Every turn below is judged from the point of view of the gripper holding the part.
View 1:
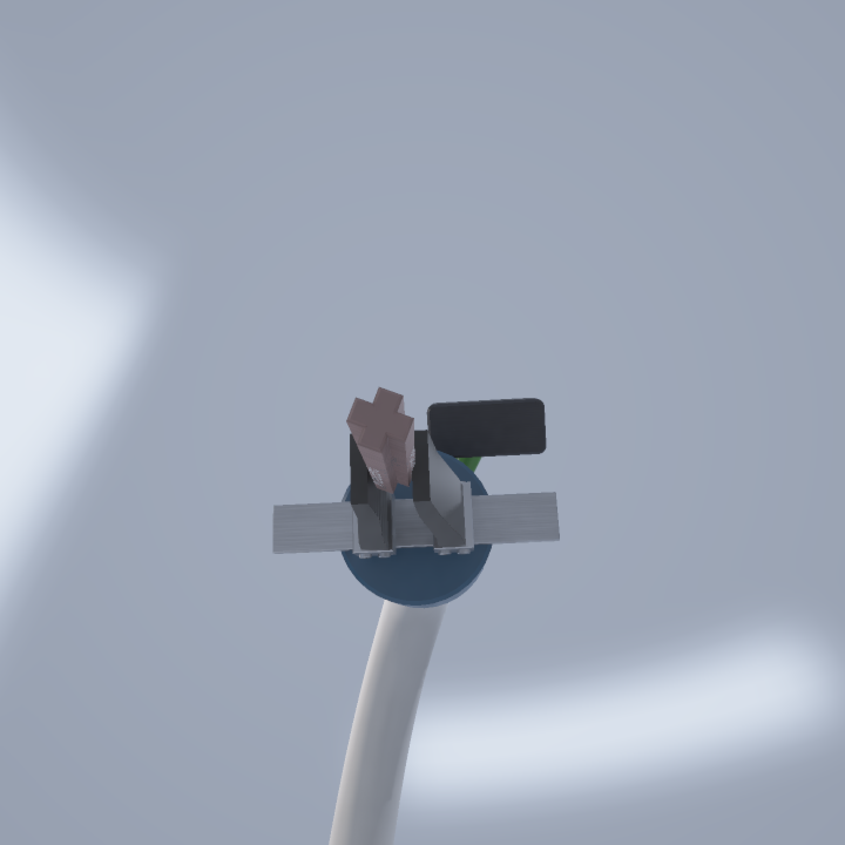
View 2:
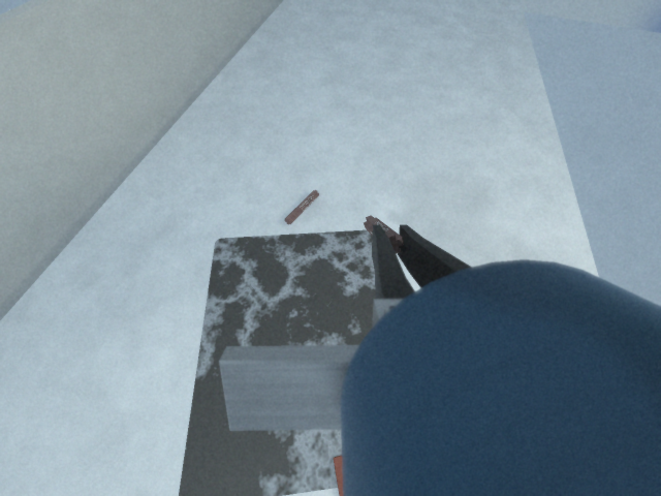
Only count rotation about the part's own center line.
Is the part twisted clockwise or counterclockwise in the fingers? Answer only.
Counterclockwise
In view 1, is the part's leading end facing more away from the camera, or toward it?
Toward
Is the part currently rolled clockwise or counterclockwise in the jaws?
Counterclockwise
